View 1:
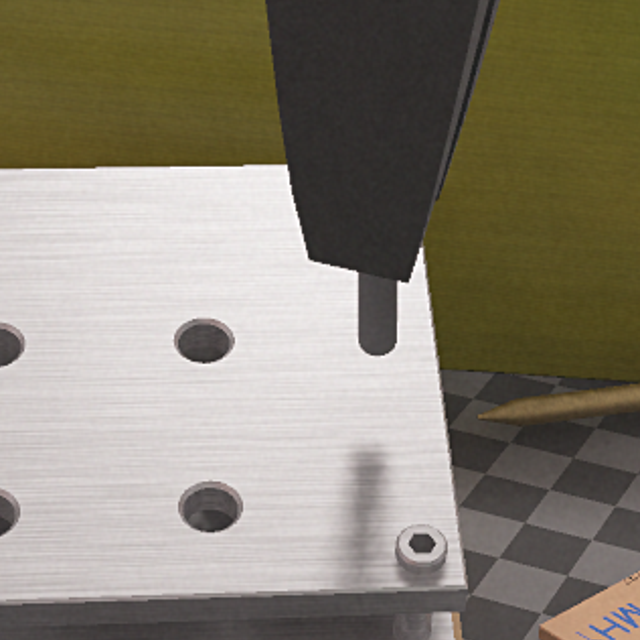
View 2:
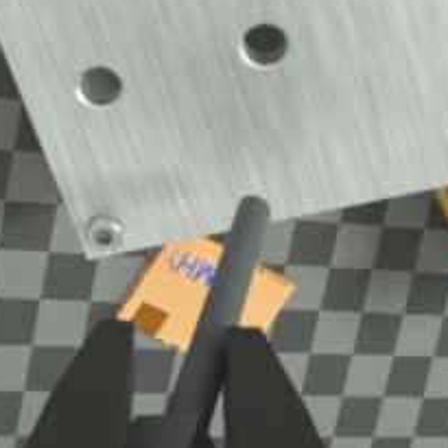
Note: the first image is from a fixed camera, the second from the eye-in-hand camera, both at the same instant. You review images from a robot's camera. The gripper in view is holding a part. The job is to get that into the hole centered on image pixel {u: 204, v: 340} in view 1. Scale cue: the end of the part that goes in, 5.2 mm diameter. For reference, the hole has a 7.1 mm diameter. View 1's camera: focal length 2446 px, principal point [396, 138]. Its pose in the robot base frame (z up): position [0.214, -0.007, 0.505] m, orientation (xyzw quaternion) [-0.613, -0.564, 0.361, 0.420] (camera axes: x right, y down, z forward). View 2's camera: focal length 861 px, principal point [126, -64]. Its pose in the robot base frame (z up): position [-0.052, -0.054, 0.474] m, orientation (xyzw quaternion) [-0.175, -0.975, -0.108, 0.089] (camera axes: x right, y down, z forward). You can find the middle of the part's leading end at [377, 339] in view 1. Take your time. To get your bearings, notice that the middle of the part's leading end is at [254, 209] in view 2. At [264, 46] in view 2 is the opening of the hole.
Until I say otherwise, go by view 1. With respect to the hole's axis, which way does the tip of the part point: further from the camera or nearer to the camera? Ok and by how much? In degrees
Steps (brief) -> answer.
Tip at [377, 339]
10 mm back along its center line: [377, 298]
If it were straight, that would be at [382, 288]
The difference has a component of 10.1 px nearer to the camera
At about 5.69 px/mm, that's 10.1 / 5.69 = 1.8 mm
Its tail end leans asin(1.8 / 10) = 10° that way, so its tip points further from the camera
=> Further, 10°

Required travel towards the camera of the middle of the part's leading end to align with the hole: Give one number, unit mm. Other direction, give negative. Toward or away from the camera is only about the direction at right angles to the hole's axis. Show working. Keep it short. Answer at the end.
View 1: tip at [377, 339], hole at [204, 340]
View 2: tip at [254, 209], hole at [264, 46]
Let g be the gap along the axis, d the offset away from view 1's camera, and s the offset to the right in view 1
s ≈ 23.3 mm
In view 1 it looks 0.3 mm out along the axis: 0.66 g + 0.75 d - 0.04 s = 0.3
In view 2 it looks -2.8 mm across the axis (right is positive): 0.99 d + 0.15 s = -2.8
Solving: g = 9.1 mm, d = -6.4 mm
=> -6.4
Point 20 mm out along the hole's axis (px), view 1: [205, 238]
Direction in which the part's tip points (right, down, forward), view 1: [-0.01, 0.59, 0.81]
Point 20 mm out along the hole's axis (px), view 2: [267, 107]
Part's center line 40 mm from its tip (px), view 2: [192, 403]
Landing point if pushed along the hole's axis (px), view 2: [254, 177]
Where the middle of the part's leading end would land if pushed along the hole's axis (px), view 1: [373, 383]
